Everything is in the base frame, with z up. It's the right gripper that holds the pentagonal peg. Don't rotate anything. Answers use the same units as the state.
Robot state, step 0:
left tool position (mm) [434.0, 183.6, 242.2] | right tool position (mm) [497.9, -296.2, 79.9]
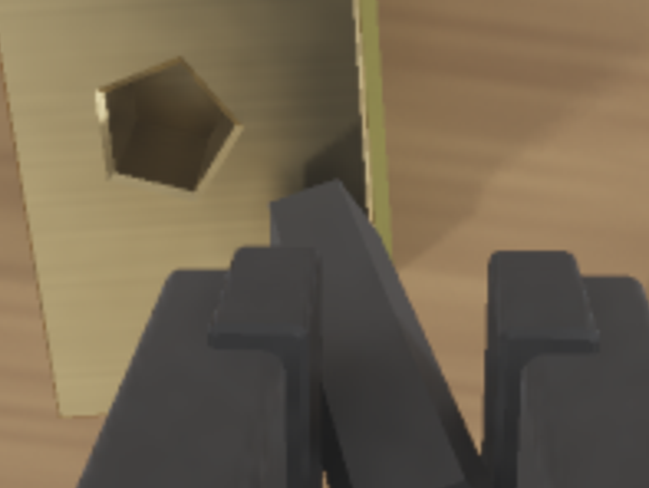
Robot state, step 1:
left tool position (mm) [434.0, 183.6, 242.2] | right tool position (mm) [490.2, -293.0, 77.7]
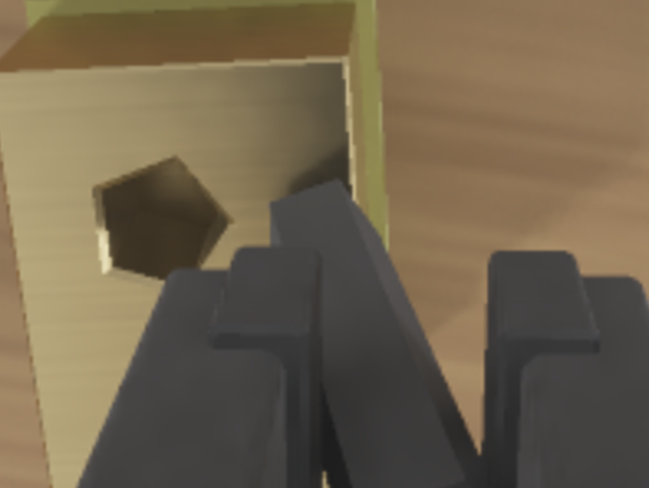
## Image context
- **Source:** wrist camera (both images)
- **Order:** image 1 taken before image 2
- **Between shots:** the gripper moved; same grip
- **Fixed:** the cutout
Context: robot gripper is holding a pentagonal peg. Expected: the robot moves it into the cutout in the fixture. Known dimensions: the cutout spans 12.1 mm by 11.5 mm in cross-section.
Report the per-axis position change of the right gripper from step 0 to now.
[-7.7, 3.2, -2.2]
